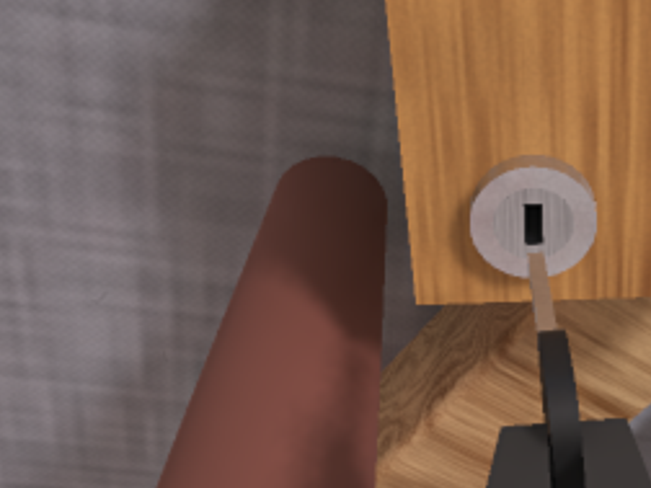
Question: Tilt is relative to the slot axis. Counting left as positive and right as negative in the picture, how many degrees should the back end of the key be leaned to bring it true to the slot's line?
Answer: 4°

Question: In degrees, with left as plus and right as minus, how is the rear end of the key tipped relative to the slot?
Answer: -4°

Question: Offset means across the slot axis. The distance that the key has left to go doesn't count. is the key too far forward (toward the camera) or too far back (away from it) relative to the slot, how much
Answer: too far forward, 1.5 mm

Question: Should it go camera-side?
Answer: No.
